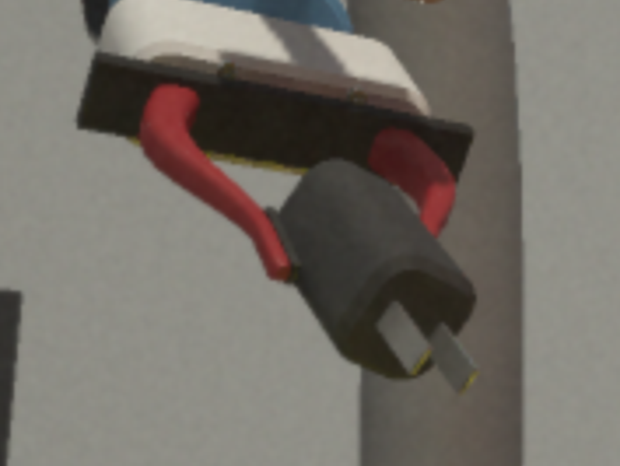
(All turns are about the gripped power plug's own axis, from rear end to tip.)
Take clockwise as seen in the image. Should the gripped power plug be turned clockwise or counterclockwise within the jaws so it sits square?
Counterclockwise
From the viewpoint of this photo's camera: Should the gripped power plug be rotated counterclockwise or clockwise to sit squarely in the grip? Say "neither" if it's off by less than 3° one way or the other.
Counterclockwise
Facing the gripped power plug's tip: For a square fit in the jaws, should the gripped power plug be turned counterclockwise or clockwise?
Counterclockwise
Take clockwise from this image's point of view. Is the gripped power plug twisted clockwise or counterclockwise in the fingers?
Clockwise
